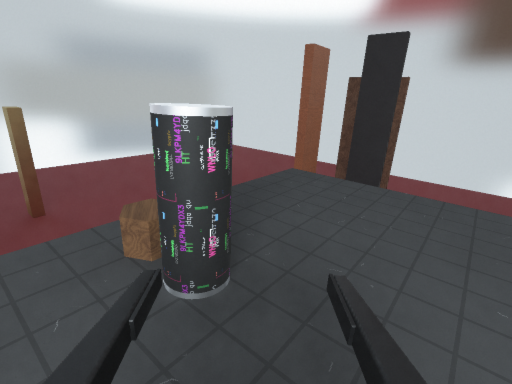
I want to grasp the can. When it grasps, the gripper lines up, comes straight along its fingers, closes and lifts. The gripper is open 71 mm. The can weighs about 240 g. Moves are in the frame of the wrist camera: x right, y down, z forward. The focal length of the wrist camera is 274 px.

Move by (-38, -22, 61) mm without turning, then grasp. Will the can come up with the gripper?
No.
